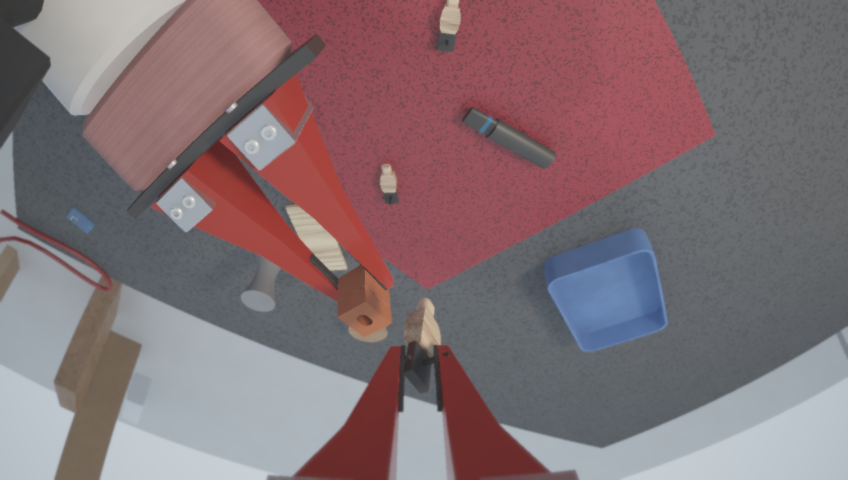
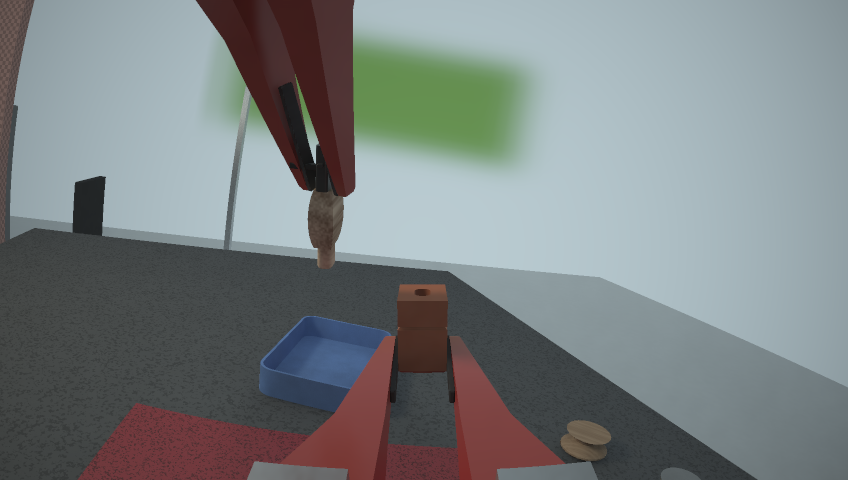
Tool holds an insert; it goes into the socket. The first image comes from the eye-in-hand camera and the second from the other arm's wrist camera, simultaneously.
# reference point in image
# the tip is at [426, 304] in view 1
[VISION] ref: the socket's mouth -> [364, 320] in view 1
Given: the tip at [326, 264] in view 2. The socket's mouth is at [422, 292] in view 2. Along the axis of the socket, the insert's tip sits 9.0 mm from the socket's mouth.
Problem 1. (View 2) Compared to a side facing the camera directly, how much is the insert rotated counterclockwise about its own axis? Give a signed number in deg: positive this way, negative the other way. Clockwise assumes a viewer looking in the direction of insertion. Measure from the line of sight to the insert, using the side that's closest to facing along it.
-16

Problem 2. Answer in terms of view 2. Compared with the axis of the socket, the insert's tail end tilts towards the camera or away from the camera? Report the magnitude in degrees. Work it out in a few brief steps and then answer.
If it were straight, the insert would be seen about 77° from end-on
It's seen about 63° from end-on
Its tail end leans 77 - 63 = 14° towards the camera, so its tip points away from the camera
So: Towards, 14°

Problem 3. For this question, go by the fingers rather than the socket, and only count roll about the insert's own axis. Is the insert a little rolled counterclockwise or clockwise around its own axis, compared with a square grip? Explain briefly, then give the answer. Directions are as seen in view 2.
Across its tip, its midline runs from [319, 263] to [333, 265]
Square in the fingers, that would run from [321, 261] to [331, 266]
So it's rolled about 29° counterclockwise
So: Counterclockwise

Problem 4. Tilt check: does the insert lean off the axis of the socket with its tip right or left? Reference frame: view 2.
Left
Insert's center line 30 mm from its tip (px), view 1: [418, 363]
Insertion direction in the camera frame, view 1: [-0.11, -0.65, 0.75]
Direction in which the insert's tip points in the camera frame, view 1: [0.09, -0.54, 0.84]
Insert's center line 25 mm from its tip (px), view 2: [326, 186]
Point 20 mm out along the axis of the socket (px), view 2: [422, 228]
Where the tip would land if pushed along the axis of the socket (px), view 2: [327, 292]
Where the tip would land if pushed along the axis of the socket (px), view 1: [423, 287]

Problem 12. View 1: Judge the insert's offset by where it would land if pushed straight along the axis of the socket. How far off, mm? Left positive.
-24.7 mm

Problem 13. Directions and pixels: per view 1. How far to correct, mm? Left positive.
24.7 mm

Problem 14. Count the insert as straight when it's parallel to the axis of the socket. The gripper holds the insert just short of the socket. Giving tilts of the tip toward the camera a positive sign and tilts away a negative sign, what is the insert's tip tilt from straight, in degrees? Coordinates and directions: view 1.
-8°

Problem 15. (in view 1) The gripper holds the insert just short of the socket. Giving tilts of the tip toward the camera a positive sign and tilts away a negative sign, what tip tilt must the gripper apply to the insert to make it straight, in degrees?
+8°
